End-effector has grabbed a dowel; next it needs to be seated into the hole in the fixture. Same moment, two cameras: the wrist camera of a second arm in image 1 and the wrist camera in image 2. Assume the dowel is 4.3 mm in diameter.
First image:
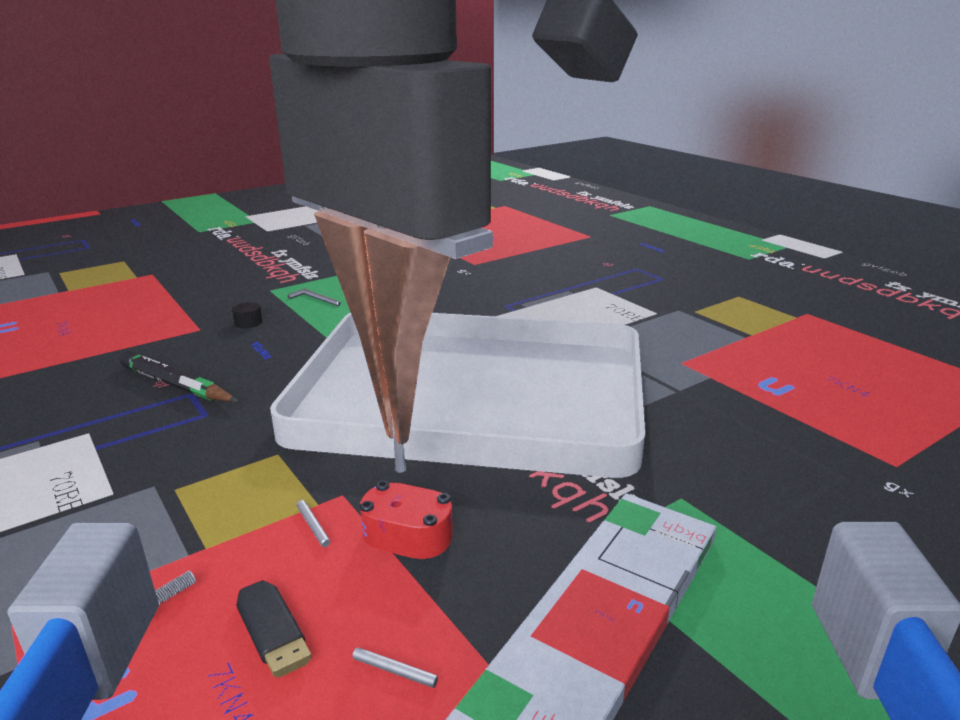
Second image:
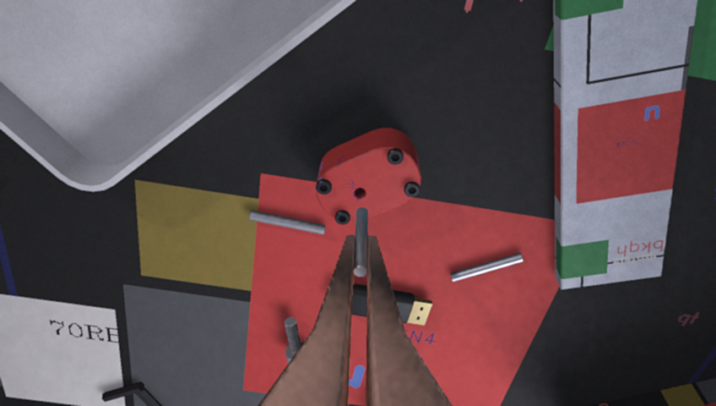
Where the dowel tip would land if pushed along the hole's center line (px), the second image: (362, 187)

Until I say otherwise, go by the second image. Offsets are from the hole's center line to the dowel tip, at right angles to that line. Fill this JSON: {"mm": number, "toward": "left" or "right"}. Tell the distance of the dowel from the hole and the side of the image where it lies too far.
{"mm": 1.0, "toward": "right"}

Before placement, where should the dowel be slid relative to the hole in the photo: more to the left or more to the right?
It should be slid more to the left.
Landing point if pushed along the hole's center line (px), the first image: (402, 501)

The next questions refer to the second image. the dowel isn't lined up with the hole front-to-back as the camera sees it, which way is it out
forward, toward the camera

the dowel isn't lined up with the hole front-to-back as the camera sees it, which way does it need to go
back, away from the camera
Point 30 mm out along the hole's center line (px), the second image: (358, 240)
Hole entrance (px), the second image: (359, 193)
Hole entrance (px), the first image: (396, 503)
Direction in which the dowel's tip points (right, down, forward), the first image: [0.01, 0.89, 0.45]
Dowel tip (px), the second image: (362, 211)
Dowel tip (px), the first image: (400, 470)
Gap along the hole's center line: 1.70 cm
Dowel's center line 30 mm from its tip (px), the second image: (360, 266)
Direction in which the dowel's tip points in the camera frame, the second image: [0.02, -0.54, 0.84]
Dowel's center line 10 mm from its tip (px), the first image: (399, 450)
